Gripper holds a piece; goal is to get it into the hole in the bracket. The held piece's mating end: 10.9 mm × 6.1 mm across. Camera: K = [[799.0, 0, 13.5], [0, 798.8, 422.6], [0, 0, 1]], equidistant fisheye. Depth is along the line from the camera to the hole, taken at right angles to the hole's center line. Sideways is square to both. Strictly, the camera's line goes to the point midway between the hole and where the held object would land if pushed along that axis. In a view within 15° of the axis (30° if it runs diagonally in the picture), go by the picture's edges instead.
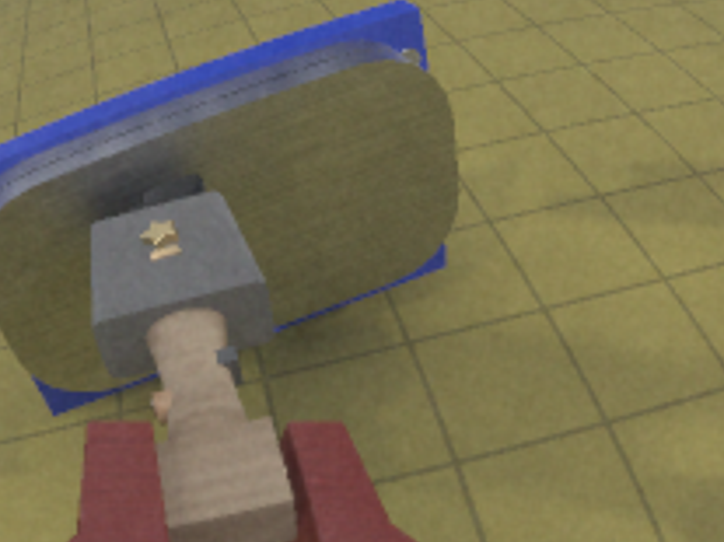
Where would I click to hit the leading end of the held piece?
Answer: (156, 213)
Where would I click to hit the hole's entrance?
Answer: (175, 197)
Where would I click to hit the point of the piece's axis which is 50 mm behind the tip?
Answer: (202, 406)
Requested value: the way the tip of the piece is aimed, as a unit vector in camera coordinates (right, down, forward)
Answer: [0.00, -0.74, 0.68]
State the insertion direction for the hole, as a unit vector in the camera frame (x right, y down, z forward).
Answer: [-0.11, -0.70, 0.71]
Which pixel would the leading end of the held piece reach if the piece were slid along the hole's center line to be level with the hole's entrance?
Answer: (154, 209)
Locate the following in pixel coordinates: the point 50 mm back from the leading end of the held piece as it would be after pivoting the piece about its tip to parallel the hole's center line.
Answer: (242, 391)
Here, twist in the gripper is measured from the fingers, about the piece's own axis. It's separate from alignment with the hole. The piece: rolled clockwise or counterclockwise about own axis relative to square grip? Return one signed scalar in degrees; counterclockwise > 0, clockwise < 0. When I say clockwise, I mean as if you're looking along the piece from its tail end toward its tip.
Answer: +20
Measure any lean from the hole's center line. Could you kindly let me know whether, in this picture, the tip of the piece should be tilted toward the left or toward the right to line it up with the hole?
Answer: The tip should be tilted toward the left.
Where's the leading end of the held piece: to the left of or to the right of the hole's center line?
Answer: left
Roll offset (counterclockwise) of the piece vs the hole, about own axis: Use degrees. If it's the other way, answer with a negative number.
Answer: -3
